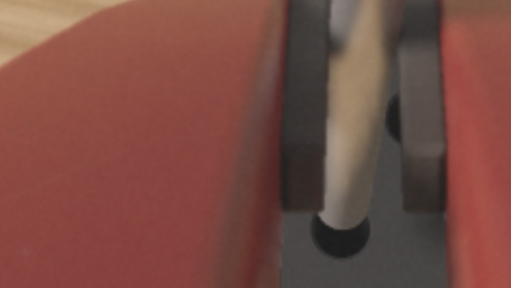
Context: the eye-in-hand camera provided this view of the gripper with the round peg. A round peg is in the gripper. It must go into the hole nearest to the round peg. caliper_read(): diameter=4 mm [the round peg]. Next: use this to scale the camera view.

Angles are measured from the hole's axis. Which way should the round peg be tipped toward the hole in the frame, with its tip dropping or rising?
rising
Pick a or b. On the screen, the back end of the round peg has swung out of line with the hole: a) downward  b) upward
b
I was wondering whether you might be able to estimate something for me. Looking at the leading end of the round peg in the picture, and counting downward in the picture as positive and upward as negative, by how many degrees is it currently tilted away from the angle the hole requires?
+2°
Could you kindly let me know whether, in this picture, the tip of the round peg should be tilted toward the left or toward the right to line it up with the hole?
The tip should be tilted toward the right.
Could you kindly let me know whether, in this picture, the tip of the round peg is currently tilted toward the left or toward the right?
The tip is tilted toward the left.
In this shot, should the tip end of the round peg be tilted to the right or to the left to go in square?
It should be tilted to the right.
